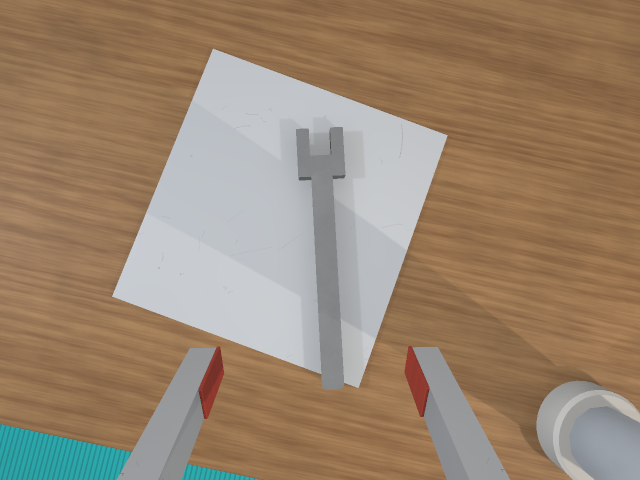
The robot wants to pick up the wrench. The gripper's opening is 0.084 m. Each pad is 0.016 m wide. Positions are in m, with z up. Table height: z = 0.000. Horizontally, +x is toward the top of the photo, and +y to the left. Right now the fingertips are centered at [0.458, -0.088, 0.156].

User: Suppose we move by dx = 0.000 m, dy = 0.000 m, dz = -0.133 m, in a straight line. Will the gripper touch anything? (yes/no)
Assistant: no

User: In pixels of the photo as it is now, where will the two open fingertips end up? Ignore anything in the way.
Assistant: [268, 307] and [360, 307]
